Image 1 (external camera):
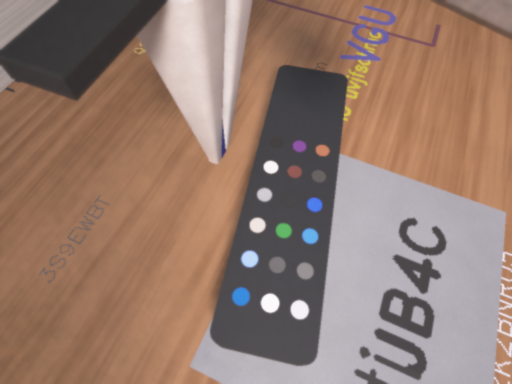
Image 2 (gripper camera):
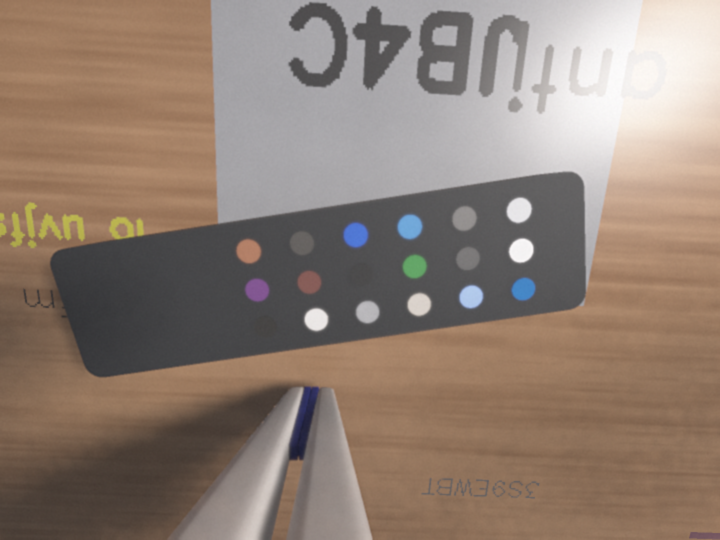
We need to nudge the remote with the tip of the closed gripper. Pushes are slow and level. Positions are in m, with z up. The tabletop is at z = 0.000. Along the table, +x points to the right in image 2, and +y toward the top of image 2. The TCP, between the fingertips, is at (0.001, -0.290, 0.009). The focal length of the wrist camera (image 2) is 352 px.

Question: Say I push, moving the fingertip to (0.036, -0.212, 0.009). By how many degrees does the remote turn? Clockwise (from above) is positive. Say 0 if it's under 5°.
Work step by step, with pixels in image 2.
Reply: The push goes from (311, 392) to (420, 158).
In image 2, it goes mostly up.
The center of mass is at (324, 274).
The push's line passes right of the center of mass.
Pushing up, right of the center of mass, turns it counterclockwise.
Answer: -21

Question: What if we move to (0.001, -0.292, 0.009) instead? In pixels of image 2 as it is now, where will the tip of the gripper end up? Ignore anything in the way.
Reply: (311, 397)
